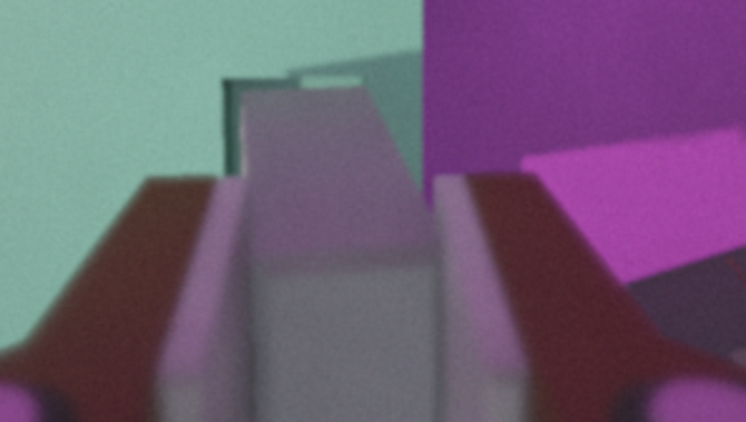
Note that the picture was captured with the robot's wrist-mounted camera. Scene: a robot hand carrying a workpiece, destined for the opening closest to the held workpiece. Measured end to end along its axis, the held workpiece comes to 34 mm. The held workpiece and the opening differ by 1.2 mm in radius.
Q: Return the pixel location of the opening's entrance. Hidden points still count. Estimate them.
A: (294, 171)
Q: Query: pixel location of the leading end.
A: (303, 170)
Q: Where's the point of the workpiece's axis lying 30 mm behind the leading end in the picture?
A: (344, 351)
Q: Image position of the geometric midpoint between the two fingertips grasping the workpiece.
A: (342, 315)
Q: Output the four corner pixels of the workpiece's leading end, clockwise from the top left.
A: (250, 97), (354, 92), (355, 241), (253, 248)
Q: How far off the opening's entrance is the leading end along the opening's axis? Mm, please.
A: 3 mm
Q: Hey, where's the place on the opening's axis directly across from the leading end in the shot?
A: (293, 183)
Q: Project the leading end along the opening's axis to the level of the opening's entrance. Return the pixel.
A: (304, 159)
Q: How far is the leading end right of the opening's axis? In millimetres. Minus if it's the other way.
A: 1
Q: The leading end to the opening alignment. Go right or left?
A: Left
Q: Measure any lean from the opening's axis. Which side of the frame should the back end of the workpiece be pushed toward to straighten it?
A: Left
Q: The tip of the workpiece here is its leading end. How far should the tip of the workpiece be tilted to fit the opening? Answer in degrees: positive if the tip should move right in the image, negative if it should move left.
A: +7°
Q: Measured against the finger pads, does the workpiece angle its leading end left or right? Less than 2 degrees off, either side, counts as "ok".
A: Left
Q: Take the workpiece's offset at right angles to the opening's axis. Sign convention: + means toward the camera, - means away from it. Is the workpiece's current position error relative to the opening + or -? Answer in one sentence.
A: The error is +.
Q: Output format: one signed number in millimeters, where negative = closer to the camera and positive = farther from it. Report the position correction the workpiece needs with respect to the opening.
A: 1
